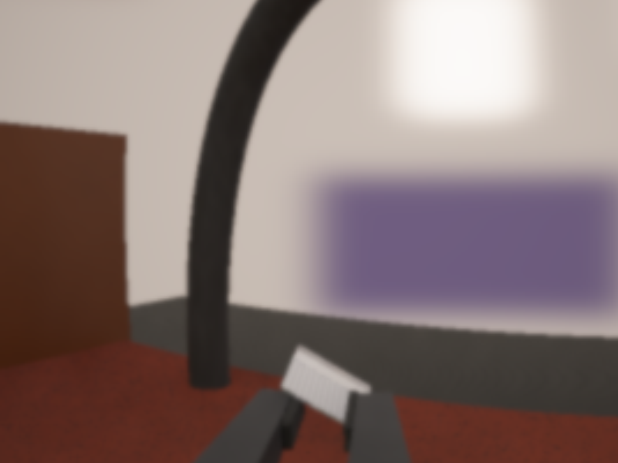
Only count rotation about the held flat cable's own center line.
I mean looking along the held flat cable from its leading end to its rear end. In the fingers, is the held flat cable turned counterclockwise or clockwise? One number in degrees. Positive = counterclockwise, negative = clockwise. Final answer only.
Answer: +32

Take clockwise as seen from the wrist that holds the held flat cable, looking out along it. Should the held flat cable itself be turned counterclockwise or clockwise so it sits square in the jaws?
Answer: Counterclockwise
